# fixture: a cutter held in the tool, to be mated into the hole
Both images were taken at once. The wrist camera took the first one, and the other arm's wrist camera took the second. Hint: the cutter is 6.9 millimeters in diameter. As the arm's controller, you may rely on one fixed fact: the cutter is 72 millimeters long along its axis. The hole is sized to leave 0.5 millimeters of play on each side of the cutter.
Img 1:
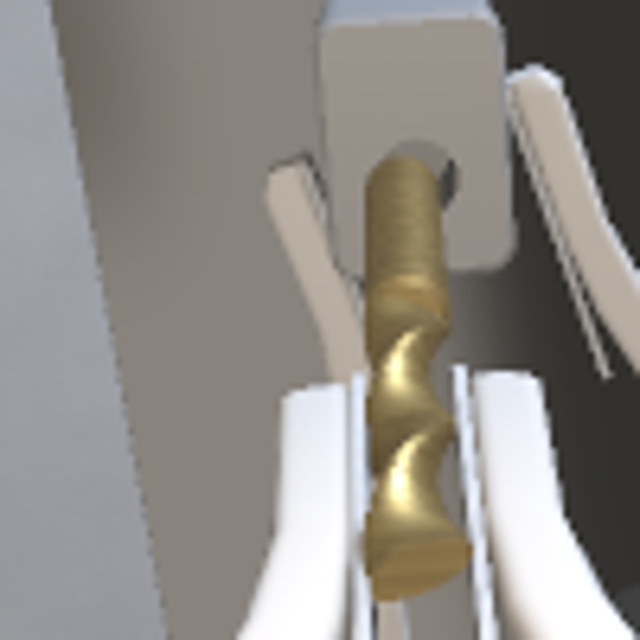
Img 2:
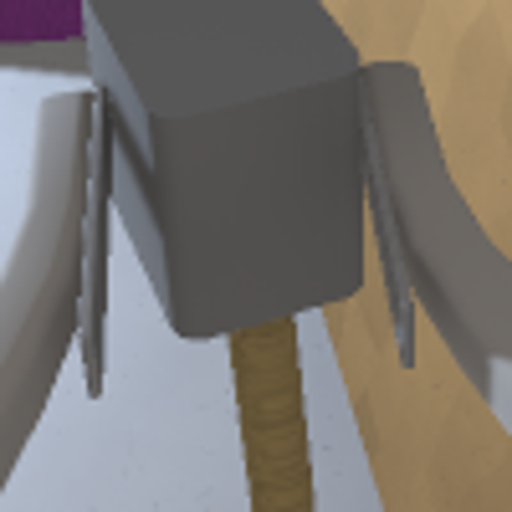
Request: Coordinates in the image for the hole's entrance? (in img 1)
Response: (417, 179)
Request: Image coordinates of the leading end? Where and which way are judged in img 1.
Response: (401, 189)
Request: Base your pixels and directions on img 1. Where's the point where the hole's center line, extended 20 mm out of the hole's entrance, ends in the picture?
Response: (421, 222)
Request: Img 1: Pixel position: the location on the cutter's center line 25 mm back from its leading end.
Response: (406, 286)
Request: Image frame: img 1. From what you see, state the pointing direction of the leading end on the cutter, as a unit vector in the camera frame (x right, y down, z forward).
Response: [-0.04, -0.47, 0.88]
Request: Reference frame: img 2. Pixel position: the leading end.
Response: (259, 311)
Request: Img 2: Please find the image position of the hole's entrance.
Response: (241, 256)
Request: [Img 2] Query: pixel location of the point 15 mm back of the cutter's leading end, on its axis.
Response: (273, 426)
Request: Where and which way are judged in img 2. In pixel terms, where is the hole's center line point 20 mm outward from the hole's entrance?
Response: (252, 401)
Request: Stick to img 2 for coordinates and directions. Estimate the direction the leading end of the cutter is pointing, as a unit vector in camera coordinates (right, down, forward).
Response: [-0.10, -0.85, -0.51]
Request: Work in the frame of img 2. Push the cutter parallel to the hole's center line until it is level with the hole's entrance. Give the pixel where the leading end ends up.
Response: (254, 247)
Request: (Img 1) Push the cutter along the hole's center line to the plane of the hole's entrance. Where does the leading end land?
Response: (400, 173)
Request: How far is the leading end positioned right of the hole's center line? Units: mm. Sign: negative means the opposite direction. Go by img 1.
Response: -2
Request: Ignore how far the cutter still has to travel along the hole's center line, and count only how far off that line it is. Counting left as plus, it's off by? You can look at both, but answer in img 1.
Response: 2 mm
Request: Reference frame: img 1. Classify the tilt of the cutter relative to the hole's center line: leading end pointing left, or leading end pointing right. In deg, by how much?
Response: 0°
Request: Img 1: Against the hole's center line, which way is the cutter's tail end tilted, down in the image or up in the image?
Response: Down
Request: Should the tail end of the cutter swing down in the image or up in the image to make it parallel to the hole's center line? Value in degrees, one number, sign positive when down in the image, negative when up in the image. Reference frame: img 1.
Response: -7
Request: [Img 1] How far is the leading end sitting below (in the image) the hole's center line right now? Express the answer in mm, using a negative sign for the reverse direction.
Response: -1
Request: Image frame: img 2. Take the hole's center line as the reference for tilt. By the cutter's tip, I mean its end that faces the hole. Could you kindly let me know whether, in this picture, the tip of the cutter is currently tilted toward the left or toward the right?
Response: The tip is tilted toward the left.
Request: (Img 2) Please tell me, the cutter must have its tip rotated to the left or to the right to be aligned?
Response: To the right.
